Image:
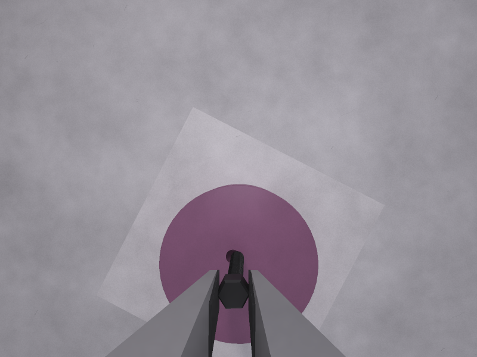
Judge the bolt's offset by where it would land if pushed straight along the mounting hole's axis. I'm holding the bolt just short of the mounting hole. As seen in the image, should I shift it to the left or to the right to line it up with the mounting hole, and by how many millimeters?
To the left, 3 mm
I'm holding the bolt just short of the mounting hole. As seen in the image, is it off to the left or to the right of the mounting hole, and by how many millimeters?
To the right, 3 mm
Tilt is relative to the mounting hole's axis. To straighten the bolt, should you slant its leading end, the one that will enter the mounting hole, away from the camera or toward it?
away
